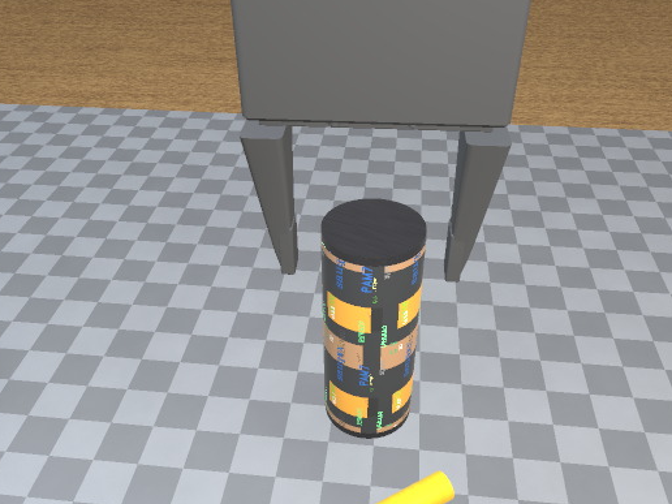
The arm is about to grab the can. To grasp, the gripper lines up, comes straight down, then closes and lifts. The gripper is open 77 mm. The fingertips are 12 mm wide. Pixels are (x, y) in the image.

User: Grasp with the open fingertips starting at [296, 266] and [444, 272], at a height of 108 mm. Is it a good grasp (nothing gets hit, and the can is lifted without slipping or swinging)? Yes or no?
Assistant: Yes
